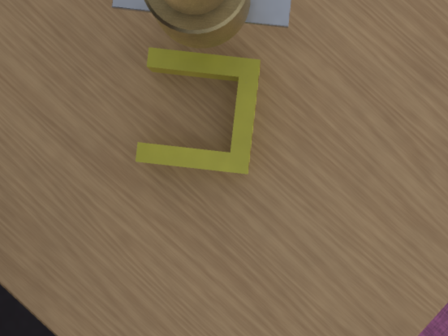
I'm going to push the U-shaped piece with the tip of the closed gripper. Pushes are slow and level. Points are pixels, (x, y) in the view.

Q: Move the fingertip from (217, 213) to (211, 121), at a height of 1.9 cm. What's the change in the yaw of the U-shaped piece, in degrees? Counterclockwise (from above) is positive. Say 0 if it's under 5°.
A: 0
